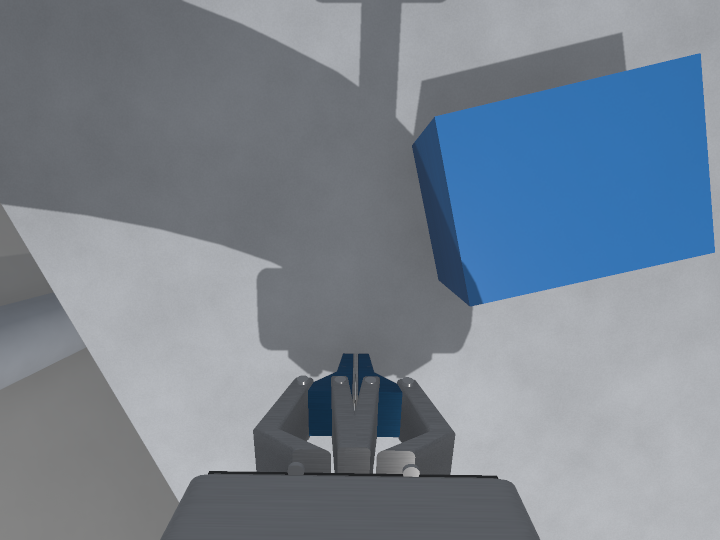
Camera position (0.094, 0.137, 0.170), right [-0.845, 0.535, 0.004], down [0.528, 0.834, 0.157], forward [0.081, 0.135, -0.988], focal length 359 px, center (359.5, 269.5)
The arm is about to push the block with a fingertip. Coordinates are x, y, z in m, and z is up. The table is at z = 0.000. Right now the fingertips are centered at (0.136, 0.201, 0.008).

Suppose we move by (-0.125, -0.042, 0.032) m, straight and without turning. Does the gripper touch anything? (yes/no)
yes

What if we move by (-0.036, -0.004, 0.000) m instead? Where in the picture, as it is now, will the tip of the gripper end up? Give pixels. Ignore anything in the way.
(415, 328)
